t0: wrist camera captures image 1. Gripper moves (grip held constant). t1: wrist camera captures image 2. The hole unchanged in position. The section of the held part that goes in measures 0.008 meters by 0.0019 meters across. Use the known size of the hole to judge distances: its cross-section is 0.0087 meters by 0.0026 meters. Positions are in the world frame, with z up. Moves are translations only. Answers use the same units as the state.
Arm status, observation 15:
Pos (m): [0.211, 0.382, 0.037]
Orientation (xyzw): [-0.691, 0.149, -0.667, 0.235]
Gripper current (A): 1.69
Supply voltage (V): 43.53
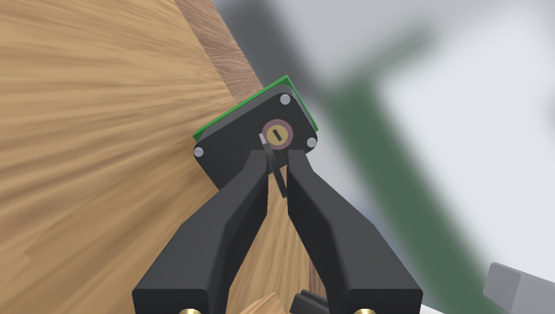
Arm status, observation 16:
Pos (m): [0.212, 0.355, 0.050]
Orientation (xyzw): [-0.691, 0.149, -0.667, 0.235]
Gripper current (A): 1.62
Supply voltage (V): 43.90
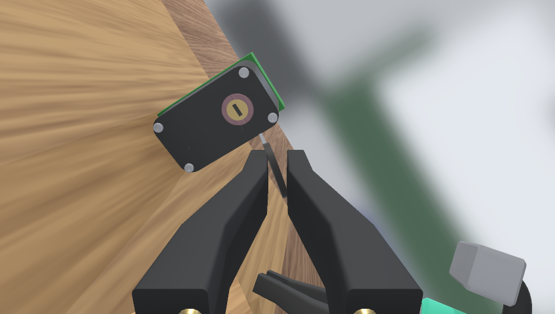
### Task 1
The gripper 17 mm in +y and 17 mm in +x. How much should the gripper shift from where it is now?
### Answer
[0.017, 0.017, 0.000]

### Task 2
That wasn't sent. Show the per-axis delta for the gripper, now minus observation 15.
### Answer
[0.001, -0.027, 0.013]
